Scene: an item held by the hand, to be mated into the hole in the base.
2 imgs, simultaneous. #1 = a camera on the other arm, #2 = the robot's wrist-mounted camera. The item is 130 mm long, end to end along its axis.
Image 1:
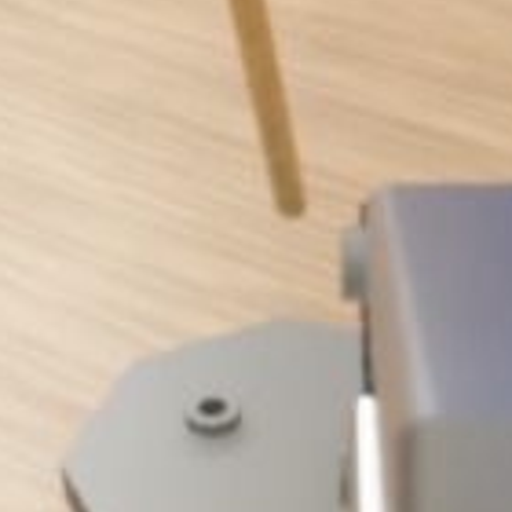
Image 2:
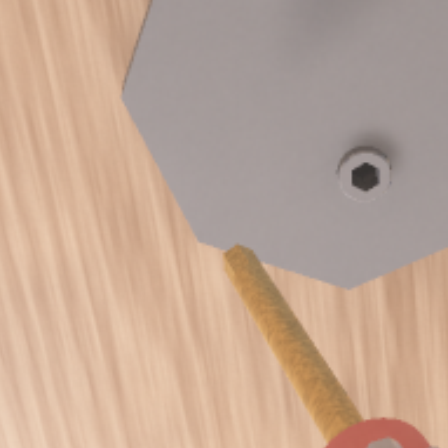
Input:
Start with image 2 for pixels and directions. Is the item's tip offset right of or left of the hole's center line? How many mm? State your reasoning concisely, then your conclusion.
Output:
Tip at (237, 259), hole at (365, 177)
Gap along the axis ≈ 34.0 mm
Pushed straight in, it lands at (232, 192)
Its miss has a component of 133.4 px left
Scale that way ≈ 4.52 px/mm
Offset = 133.4 / 4.52 = 29.5 mm
Answer: Left, 29.5 mm
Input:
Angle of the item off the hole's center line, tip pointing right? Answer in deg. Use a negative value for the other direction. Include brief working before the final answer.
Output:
Tip at (237, 259)
50 mm back along its center line: (311, 376)
If it were straight, that would be at (247, 389)
The difference has a component of 64.9 px right
At about 6.01 px/mm, that's 64.9 / 6.01 = 10.8 mm
Its rear end leans asin(10.8 / 50) = 12° that way, so its tip points left
Answer: -12
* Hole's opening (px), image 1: (212, 407)
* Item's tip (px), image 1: (292, 210)
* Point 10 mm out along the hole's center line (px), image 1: (209, 369)
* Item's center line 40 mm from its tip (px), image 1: (258, 54)
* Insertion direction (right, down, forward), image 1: [0.02, 0.78, 0.63]
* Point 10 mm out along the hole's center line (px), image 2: (371, 194)
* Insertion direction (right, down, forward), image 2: [-0.10, -0.51, 0.86]
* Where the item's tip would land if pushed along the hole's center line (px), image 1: (298, 341)
